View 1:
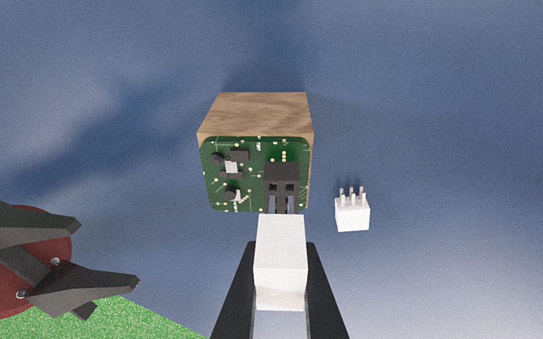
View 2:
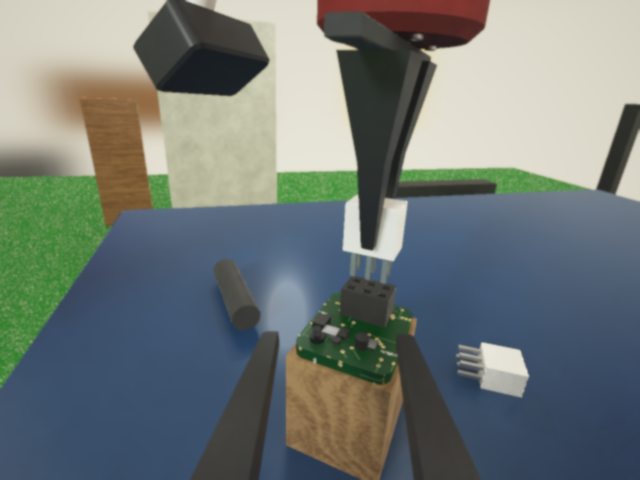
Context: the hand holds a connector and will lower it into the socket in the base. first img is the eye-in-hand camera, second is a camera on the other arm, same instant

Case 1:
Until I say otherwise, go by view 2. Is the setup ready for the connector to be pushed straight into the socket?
Yes. It's lined up and straight, so slide it straight in.
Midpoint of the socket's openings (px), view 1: x=281, y=200
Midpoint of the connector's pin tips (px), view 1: x=281, y=211
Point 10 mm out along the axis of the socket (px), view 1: x=281, y=215
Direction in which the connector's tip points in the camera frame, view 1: [0.04, -0.57, 0.82]
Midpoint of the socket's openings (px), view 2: x=369, y=287
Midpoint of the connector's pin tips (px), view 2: x=370, y=275
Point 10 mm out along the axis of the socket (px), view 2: x=370, y=270
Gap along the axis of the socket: 7 mm
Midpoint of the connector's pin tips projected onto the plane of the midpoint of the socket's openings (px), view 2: x=368, y=287
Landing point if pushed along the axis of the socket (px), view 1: x=281, y=200
